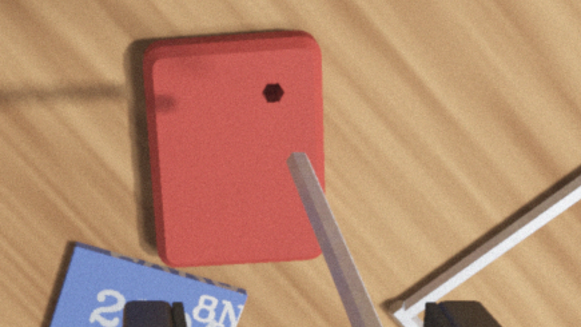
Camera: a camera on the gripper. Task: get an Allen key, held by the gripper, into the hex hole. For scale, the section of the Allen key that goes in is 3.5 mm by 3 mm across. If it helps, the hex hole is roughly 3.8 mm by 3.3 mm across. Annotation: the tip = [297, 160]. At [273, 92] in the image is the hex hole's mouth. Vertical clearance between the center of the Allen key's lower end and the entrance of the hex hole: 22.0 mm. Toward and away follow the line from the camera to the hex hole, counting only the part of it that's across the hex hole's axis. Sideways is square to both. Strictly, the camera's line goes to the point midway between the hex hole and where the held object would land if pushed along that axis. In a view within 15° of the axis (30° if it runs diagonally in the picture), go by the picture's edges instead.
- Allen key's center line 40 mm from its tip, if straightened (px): [345, 297]
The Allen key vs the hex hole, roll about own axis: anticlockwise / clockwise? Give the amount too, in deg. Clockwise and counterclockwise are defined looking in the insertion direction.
clockwise, 5°
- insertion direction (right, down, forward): [0.05, -0.32, 0.95]
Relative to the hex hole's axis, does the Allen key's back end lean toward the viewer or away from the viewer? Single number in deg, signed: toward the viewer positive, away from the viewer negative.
-6
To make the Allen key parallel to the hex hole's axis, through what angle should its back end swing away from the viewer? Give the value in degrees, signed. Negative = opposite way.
-6
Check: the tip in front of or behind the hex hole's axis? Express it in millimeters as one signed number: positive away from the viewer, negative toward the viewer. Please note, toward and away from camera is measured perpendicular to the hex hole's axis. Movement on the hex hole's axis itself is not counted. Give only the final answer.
3
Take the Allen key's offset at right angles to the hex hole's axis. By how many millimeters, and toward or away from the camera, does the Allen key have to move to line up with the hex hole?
3 mm toward the camera.
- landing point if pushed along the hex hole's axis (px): [279, 110]
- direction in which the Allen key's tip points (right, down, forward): [-0.01, -0.40, 0.92]
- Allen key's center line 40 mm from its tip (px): [366, 324]
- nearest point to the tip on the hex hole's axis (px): [290, 141]
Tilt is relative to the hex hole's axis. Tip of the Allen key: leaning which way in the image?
Left
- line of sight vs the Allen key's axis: 29°
